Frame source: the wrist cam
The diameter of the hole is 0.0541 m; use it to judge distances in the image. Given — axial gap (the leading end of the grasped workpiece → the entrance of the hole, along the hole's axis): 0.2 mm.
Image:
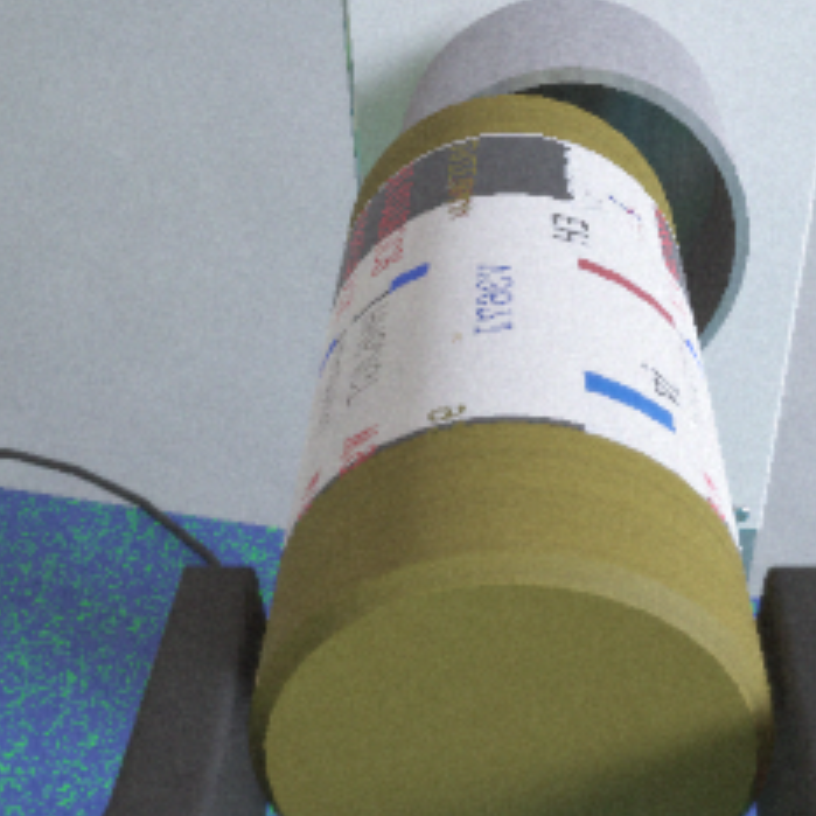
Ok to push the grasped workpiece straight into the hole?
Not yet. Shift the grasped workpiece 9 mm right. Then slide it straight in.

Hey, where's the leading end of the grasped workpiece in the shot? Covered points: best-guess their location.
(511, 256)

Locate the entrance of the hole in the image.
(566, 255)

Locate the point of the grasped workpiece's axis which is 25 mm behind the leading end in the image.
(511, 333)

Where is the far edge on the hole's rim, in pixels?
(569, 400)

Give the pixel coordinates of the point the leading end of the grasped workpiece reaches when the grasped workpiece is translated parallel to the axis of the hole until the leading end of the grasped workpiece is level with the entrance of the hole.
(511, 255)
